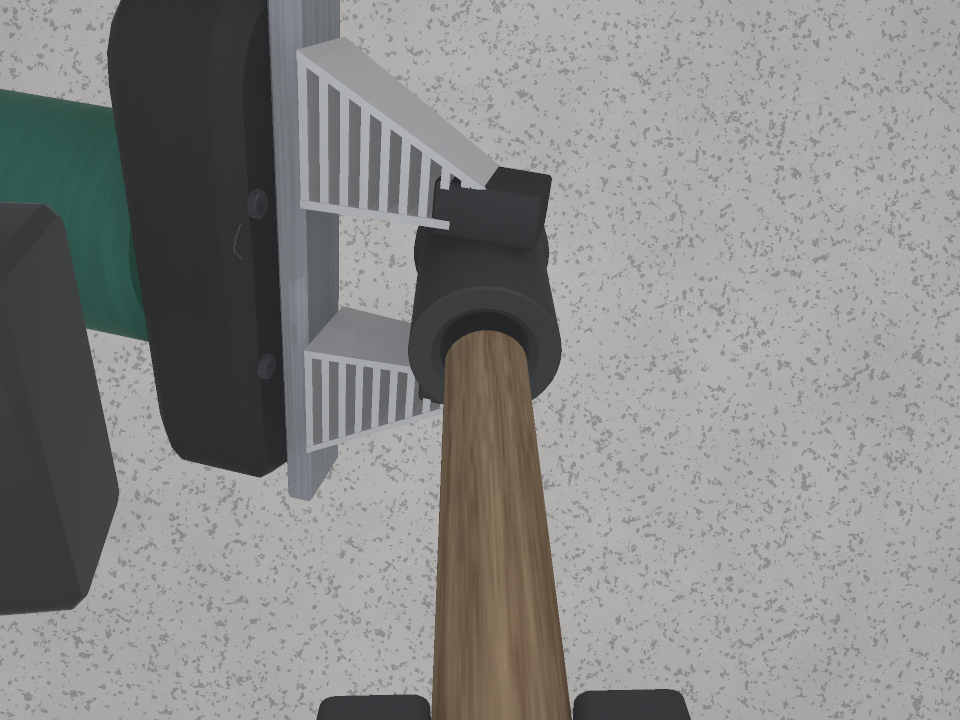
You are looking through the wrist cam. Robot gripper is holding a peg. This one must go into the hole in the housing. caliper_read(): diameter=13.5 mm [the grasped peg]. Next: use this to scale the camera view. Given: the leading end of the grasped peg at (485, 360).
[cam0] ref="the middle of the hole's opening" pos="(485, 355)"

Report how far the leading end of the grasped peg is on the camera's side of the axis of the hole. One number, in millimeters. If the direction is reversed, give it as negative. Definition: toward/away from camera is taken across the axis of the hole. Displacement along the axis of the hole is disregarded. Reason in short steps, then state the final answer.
Tip at (485, 360), hole at (485, 355)
Gap along the axis ≈ 6.2 mm
Pushed straight in, it lands at (485, 340)
Its miss has a component of 15.0 px towards the camera
Scale that way ≈ 4.8 px/mm
Offset = 15.0 / 4.8 = 3.1 mm
=> 3.1

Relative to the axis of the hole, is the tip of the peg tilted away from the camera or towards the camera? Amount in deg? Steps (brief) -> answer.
If it were straight, the peg would be seen about 34° from end-on
It's seen about 35° from end-on
Its tail end leans 35 - 34 = 1° away from the camera, so its tip points towards the camera
=> Towards, 1 deg
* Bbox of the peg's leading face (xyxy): [453, 332, 518, 386]
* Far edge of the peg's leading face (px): (486, 386)
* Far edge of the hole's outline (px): (486, 392)
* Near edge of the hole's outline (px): (483, 316)
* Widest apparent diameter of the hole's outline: 91 px
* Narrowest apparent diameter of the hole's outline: 76 px
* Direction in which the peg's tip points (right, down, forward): [-0.02, -0.57, 0.82]
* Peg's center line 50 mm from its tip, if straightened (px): (495, 621)
